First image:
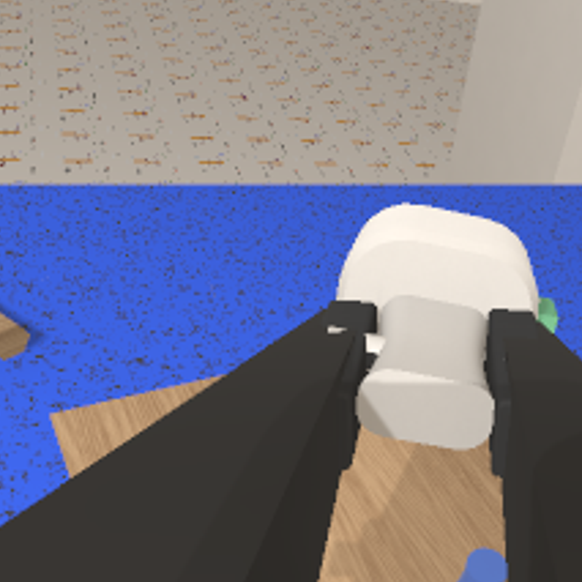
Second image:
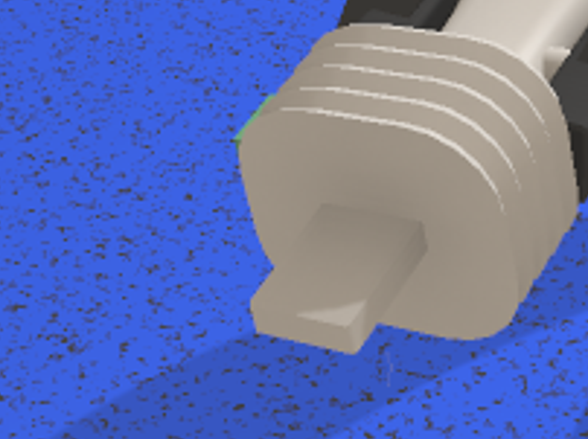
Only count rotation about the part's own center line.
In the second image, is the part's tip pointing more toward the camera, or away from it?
toward
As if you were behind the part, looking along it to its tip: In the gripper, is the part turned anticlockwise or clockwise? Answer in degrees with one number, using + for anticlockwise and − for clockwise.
-8
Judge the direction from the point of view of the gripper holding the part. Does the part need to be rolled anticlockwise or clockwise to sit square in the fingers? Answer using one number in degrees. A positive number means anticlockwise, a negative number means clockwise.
8
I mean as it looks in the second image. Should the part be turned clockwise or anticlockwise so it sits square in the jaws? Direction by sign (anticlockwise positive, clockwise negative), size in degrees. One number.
-8
